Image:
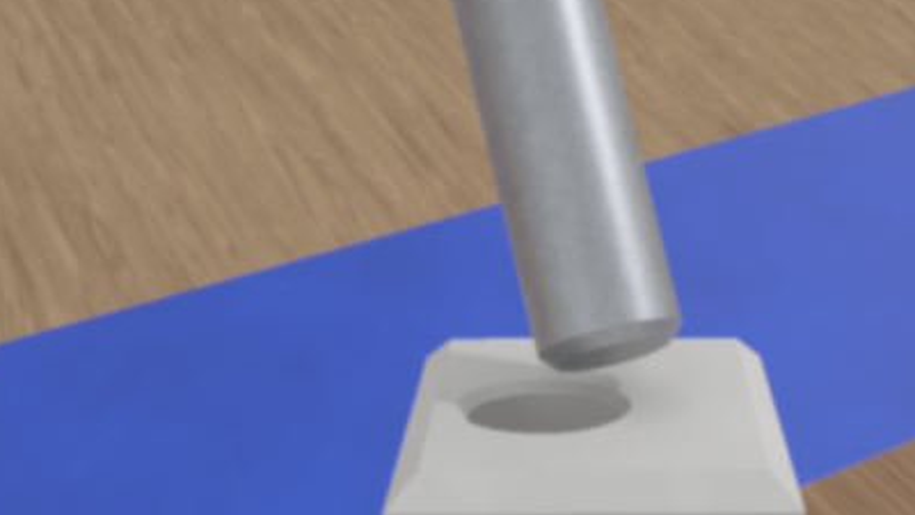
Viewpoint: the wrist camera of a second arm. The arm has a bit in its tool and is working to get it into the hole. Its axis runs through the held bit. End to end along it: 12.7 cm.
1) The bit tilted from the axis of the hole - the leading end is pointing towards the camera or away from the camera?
Towards

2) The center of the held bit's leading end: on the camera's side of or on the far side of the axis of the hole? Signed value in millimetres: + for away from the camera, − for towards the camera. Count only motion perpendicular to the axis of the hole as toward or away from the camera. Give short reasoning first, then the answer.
Leading end at (613, 355), hole at (543, 405)
Gap along the axis ≈ 3.4 mm
Pushed straight in, it lands at (613, 396)
Its miss has a component of 8.4 px away from the camera
Scale that way ≈ 3.93 px/mm
Offset = 8.4 / 3.93 = 2.1 mm
Answer: 2.1

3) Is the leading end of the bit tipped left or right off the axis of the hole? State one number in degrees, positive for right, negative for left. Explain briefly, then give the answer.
Leading end at (613, 355)
20 mm back along its center line: (553, 110)
If it were straight, that would be at (613, 93)
The difference has a component of 59.5 px left
At about 13.12 px/mm, that's 59.5 / 13.12 = 4.5 mm
Its tail end leans asin(4.5 / 20) = 13° that way, so its leading end points right
Answer: 13

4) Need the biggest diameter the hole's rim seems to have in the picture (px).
153

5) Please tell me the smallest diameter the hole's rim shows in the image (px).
47

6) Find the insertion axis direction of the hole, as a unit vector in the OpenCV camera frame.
[0.00, 0.92, 0.39]
